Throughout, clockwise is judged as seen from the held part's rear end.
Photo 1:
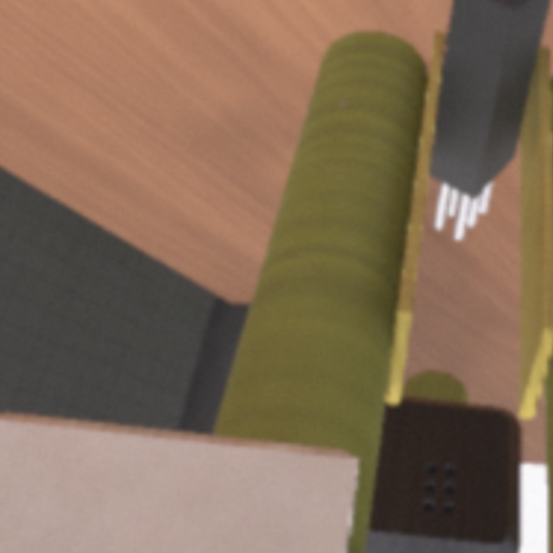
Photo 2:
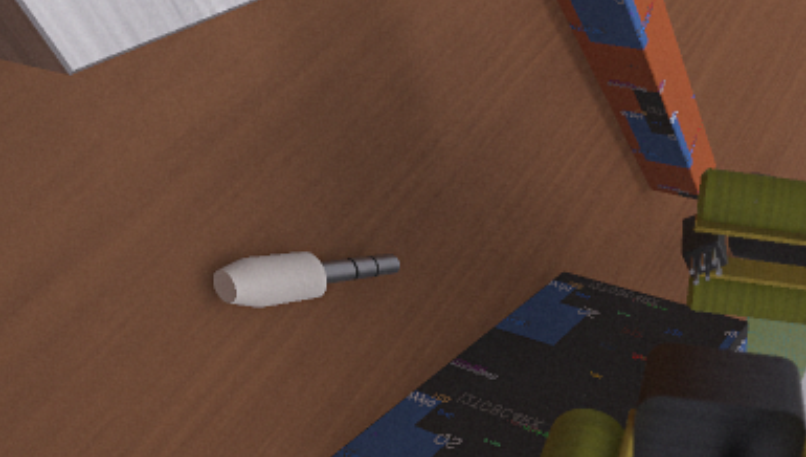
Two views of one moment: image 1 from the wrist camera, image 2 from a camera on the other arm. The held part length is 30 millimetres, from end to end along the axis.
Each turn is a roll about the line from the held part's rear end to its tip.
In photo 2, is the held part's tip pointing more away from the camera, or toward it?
toward

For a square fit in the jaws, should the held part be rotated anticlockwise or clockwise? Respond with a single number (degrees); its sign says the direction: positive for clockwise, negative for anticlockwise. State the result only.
-29
